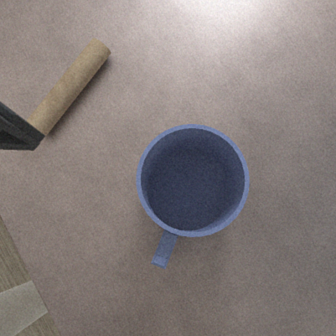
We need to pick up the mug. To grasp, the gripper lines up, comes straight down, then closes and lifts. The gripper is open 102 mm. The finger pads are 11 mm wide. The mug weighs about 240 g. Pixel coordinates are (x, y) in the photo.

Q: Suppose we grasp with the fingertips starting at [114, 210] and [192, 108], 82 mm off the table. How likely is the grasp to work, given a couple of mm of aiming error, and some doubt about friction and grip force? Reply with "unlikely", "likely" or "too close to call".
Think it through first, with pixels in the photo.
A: Way in: clear.
The fingers overlap it by 4 mm from their tips.
They meet a corner or a slope.
That's too steep for friction to hold.
Answer: unlikely
